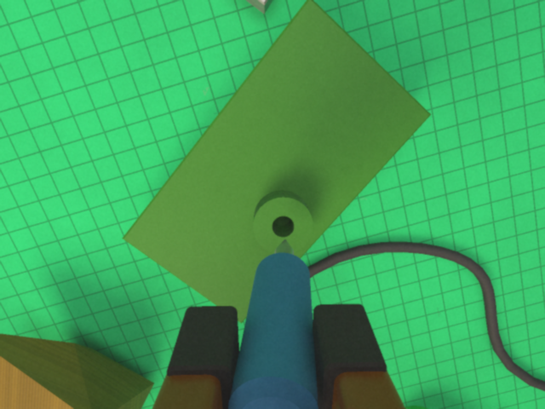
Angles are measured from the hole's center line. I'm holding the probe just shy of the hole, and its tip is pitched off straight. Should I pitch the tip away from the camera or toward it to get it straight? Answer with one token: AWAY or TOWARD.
AWAY
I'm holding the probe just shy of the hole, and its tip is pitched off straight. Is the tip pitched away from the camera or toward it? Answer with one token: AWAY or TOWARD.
TOWARD
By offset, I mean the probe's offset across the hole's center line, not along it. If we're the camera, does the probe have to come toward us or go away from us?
toward us
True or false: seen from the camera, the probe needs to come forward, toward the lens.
True
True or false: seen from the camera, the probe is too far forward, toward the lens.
False
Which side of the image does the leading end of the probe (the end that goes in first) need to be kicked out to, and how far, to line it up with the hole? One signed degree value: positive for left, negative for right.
6°
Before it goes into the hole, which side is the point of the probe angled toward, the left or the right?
It's angled toward the right.
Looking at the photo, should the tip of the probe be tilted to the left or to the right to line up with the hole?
To the left.
